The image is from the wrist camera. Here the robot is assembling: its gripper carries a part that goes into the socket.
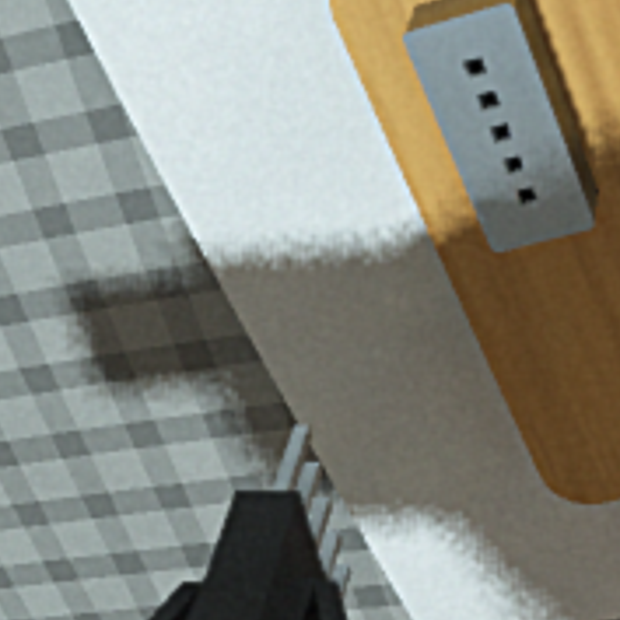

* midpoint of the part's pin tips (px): (324, 502)
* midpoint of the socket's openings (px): (501, 133)
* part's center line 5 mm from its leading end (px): (308, 552)
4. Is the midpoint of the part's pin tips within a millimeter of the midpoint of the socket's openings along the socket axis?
no
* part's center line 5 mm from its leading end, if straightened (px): (312, 550)
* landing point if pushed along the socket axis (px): (406, 198)
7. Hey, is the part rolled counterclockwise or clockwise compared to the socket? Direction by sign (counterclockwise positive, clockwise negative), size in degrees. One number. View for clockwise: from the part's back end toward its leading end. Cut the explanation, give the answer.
-13
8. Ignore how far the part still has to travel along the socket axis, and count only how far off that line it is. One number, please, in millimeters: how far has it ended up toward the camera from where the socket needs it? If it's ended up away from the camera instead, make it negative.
-9.1 mm
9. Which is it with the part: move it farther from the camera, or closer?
Move it closer to the camera, 9.1 mm.
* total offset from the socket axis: 11.5 mm
